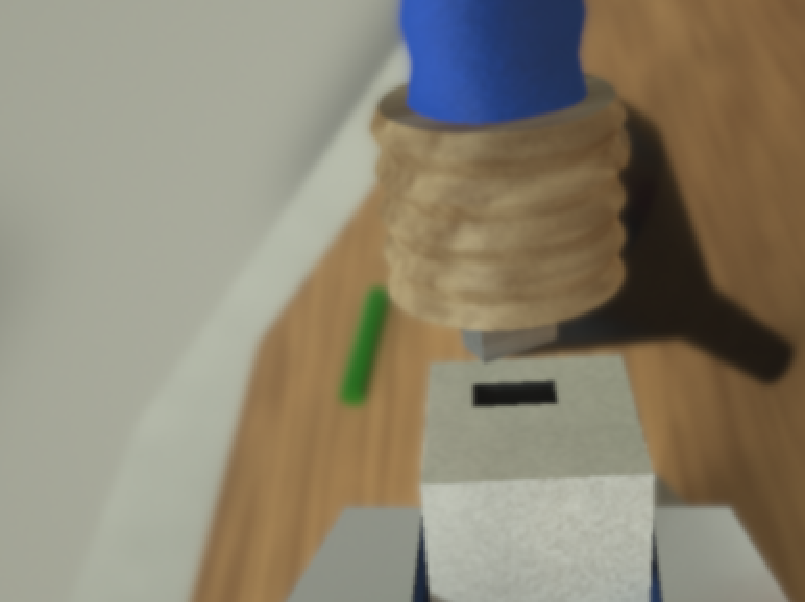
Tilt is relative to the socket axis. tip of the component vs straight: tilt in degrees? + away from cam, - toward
+2°
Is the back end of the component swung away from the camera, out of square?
No
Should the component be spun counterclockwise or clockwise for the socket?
Clockwise
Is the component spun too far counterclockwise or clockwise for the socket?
Counterclockwise
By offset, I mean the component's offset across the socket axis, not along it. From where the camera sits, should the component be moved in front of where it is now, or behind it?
behind
